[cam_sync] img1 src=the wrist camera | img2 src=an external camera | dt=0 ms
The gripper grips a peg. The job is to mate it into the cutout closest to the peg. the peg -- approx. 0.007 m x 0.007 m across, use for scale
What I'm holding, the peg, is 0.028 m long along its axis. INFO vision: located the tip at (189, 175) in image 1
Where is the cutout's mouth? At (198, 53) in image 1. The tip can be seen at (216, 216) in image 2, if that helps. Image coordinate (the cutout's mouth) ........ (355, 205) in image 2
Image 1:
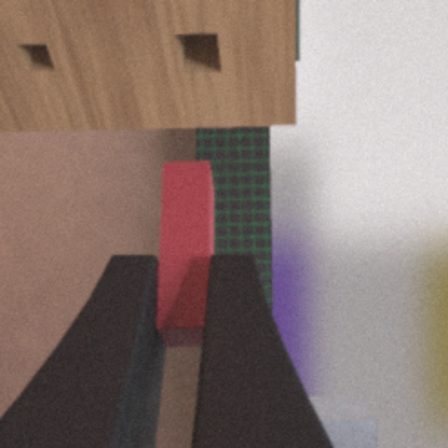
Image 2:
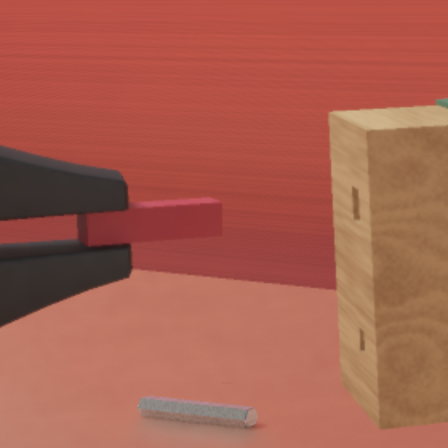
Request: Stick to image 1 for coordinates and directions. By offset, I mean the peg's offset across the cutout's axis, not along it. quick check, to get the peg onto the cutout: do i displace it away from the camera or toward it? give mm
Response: toward the camera, 2.9 mm

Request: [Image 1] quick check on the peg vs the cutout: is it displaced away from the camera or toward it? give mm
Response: away from the camera, 2.9 mm

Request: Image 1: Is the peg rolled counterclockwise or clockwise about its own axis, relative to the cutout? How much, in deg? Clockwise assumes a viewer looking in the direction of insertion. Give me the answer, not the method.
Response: Clockwise, 1.6°

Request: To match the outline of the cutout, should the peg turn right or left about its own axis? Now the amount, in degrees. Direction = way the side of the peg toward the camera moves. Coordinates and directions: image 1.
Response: Left, 1.6°

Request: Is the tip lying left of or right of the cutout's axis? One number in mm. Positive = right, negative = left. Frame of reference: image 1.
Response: 1.0

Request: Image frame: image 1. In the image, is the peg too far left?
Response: No

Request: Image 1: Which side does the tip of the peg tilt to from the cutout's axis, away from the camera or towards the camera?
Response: Towards

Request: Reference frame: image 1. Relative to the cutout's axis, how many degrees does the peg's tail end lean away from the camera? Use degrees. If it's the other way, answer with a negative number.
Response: 11.7
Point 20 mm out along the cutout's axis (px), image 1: (189, 121)
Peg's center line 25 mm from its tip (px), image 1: (186, 319)
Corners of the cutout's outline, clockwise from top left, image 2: (351, 185), (358, 189), (360, 225), (353, 220)
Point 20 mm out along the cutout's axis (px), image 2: (261, 212)
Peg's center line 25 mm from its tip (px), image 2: (95, 225)
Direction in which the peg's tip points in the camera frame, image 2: [0.85, -0.05, 0.53]
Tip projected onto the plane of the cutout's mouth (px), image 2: (358, 205)
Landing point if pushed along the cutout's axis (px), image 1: (202, 69)
